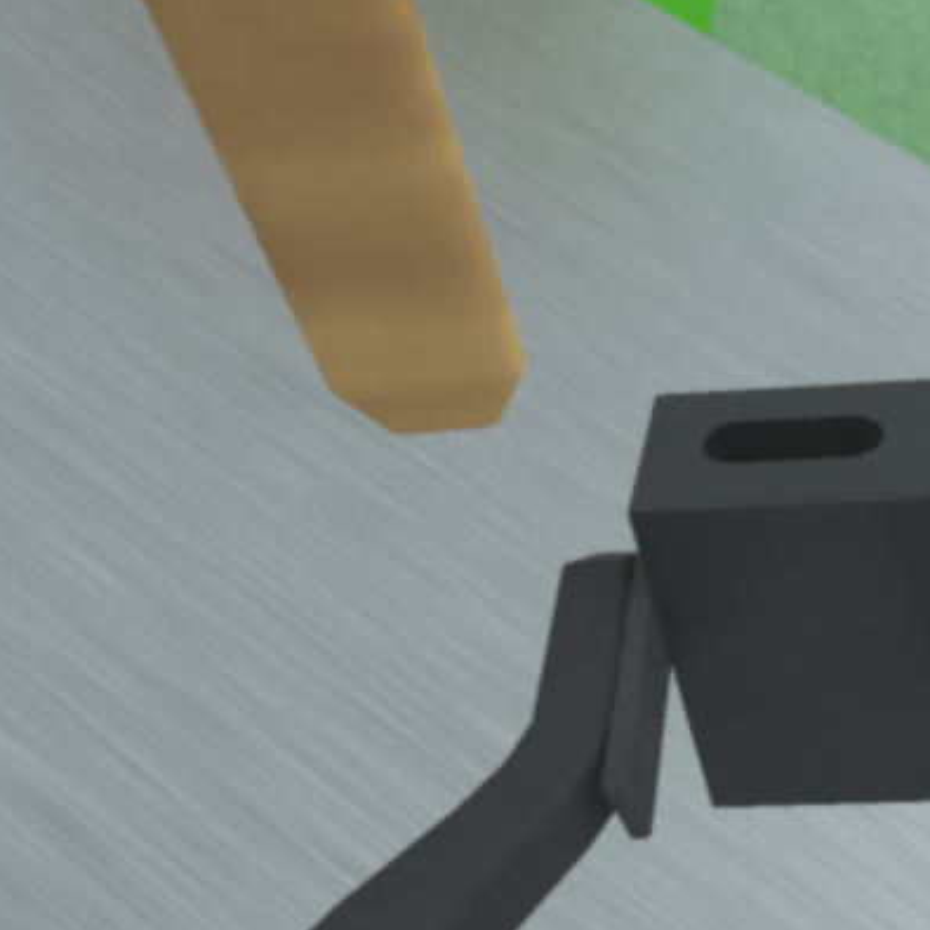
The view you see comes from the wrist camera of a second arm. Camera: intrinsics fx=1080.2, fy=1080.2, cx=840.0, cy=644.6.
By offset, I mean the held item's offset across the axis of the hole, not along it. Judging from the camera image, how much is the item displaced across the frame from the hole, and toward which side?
25 mm toward the left

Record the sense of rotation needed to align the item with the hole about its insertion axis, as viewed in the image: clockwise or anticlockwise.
clockwise

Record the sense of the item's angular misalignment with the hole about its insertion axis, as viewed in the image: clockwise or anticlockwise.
anticlockwise

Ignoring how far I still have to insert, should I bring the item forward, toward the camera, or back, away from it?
I should bring it back.

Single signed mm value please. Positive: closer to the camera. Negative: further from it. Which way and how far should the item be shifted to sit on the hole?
-2
